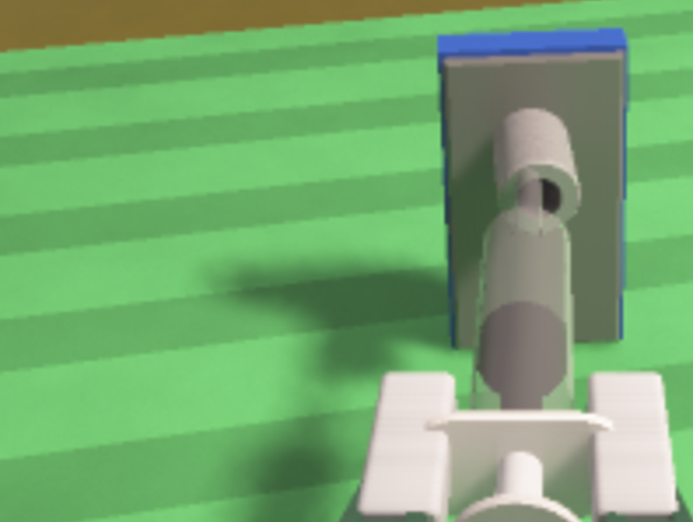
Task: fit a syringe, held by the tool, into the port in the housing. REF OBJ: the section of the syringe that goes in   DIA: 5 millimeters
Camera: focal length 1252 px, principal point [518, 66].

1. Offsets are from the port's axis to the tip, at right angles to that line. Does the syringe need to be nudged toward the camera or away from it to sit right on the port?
Away from it

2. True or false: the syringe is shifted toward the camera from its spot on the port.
True

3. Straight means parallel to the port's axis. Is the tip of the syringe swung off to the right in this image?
Yes.

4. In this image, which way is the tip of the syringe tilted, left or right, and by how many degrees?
Right, 4.9 degrees

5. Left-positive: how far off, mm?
1.4 mm
